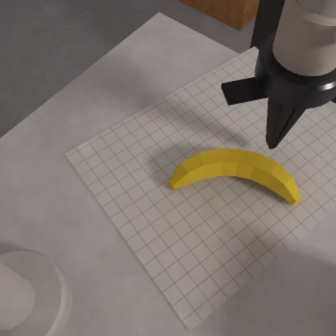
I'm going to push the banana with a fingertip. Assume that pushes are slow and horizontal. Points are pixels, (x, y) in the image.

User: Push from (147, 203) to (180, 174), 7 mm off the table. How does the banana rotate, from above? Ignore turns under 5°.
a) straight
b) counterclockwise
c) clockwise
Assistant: c
